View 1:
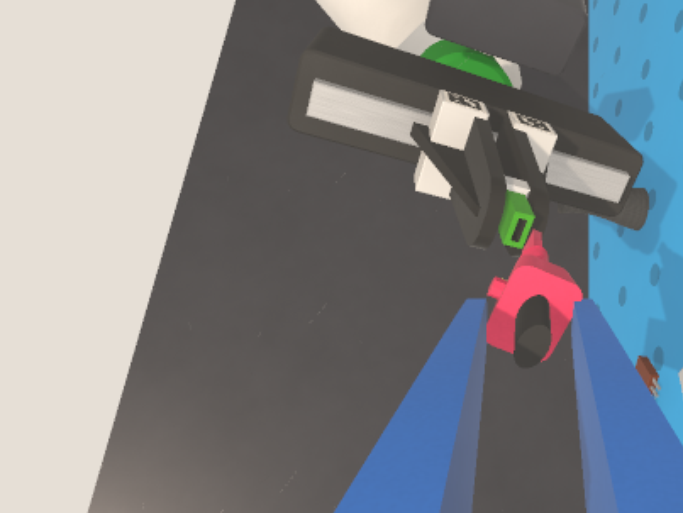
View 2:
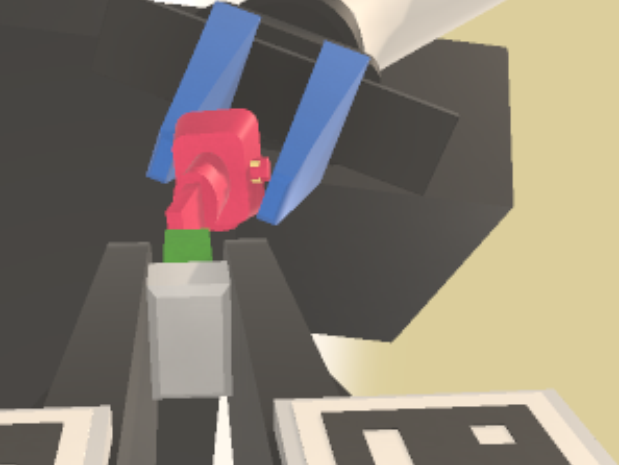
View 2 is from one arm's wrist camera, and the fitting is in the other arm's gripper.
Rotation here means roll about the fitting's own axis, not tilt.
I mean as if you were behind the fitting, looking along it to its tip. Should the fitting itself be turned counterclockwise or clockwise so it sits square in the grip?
Counterclockwise
